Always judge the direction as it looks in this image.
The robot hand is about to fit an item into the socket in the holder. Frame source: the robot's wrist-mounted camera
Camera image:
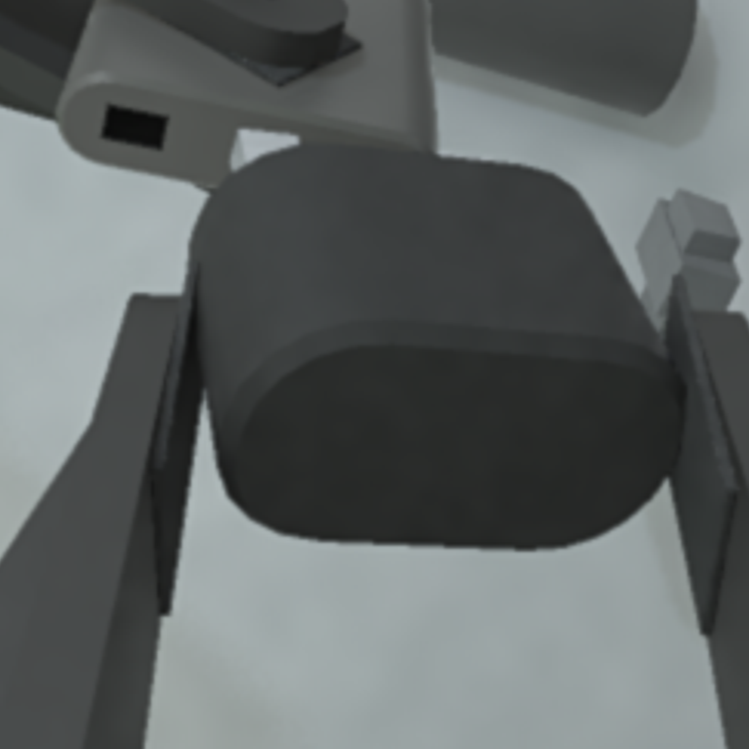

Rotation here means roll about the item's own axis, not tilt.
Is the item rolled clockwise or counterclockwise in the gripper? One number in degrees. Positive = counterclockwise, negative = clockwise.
-14

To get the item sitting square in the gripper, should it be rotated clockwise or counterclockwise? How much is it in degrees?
14° counterclockwise
